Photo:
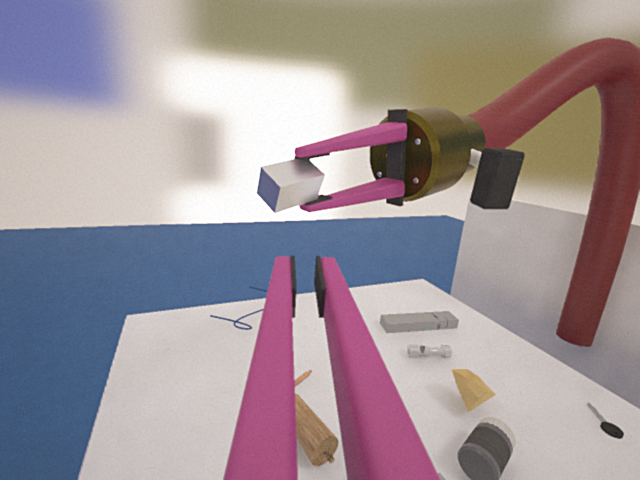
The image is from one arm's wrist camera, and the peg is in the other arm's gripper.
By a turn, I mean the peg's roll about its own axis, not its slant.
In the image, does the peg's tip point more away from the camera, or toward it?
toward
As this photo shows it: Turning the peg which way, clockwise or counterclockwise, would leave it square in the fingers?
counterclockwise
